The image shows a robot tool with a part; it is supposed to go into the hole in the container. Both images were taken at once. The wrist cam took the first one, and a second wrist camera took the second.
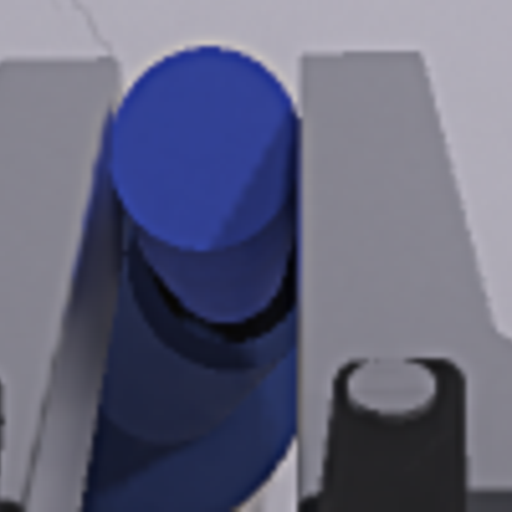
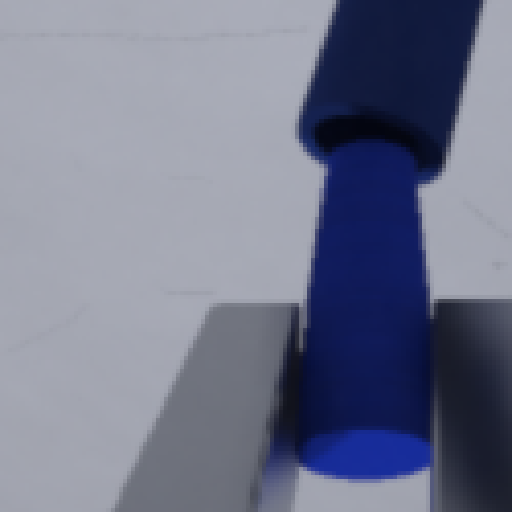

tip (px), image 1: (226, 256)
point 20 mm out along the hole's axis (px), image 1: (277, 187)
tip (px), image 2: (370, 163)
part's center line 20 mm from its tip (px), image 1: (213, 188)
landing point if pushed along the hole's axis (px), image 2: (375, 145)
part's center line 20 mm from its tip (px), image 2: (367, 342)
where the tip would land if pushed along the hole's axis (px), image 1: (221, 263)
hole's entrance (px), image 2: (370, 147)
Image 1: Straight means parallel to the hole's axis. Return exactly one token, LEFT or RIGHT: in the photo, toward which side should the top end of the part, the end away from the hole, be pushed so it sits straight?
RIGHT
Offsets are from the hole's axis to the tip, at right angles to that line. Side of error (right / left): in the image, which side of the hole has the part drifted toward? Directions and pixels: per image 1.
Left
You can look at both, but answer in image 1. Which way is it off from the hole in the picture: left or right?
Left
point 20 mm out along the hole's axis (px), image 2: (322, 318)
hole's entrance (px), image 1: (229, 254)
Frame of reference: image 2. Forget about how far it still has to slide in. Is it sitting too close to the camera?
Yes
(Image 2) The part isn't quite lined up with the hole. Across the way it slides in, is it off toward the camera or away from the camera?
toward
